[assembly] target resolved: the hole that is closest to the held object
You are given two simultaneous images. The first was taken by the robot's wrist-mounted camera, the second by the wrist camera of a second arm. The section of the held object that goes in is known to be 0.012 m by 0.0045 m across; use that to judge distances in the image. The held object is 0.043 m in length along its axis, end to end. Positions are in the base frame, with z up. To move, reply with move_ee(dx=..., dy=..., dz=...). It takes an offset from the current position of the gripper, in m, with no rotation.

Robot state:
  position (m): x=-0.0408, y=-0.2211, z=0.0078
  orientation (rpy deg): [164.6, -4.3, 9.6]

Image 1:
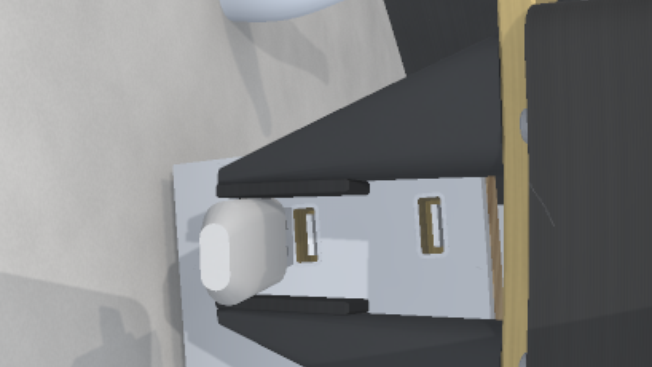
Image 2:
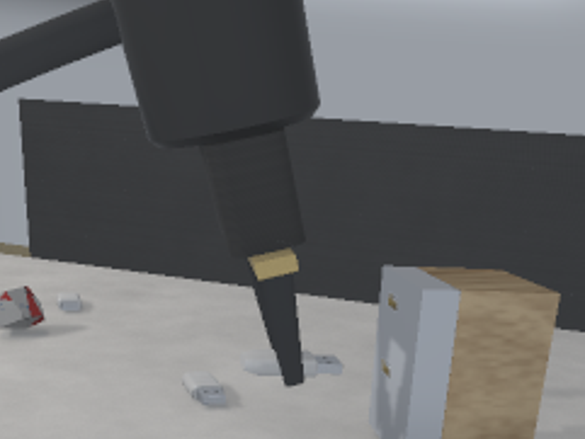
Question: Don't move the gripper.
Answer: move_ee(dx=0.0000, dy=0.0000, dz=0.0000)
